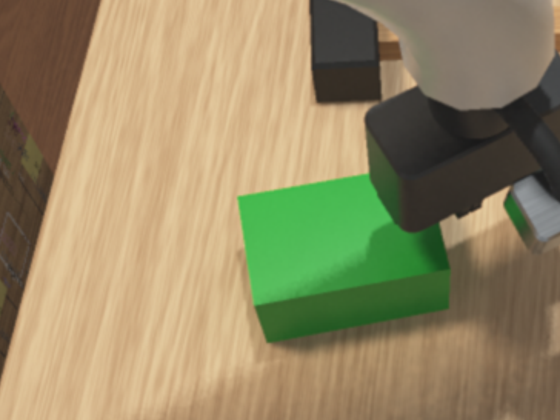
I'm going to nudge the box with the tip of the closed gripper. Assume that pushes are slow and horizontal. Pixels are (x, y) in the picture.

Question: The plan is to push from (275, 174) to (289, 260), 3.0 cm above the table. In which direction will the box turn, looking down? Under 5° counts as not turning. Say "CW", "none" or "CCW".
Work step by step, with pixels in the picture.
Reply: In the picture, it goes mostly down.
The center of mass is at (345, 254).
The push's line passes left of the center of mass.
Pushing down, left of the center of mass, turns it counterclockwise.
Answer: CCW
